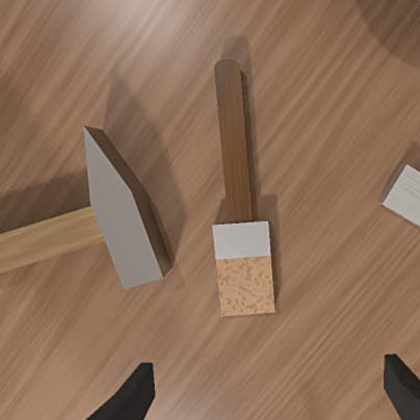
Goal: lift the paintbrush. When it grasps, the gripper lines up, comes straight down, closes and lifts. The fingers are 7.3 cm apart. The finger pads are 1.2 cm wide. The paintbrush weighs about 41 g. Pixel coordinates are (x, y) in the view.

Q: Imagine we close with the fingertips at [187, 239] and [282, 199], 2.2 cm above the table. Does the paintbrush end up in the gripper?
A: No.
